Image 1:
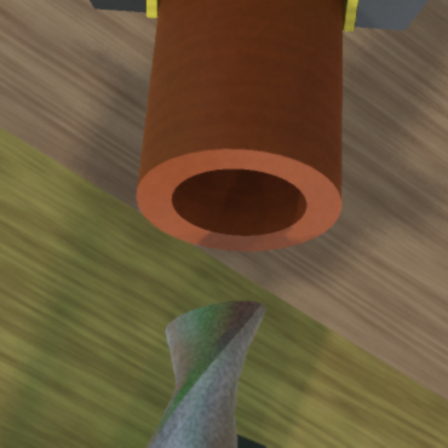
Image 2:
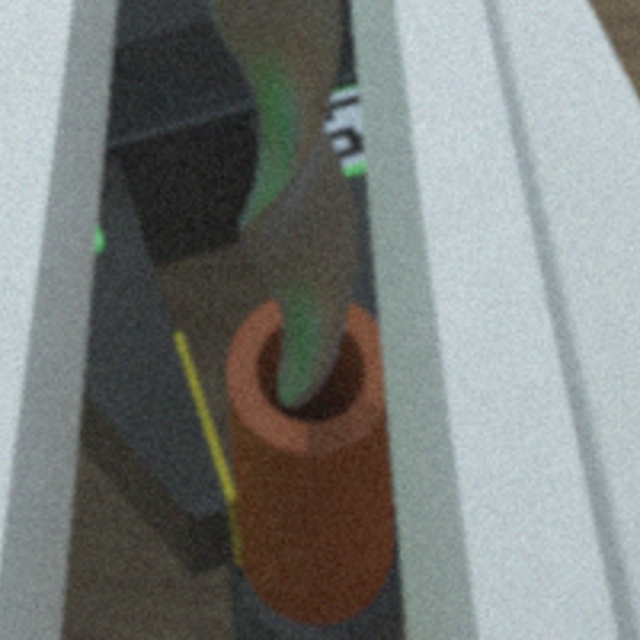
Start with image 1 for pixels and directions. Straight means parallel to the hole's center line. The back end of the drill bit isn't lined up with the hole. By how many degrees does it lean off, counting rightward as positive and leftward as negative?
-2°
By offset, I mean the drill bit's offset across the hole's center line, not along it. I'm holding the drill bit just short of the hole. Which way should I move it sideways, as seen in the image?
Right.
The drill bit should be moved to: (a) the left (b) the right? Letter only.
b
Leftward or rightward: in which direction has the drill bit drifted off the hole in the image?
Leftward
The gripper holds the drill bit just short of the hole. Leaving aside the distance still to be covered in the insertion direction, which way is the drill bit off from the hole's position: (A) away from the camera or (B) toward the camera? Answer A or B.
A
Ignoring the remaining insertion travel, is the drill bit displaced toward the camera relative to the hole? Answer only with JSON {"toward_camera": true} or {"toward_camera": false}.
{"toward_camera": false}
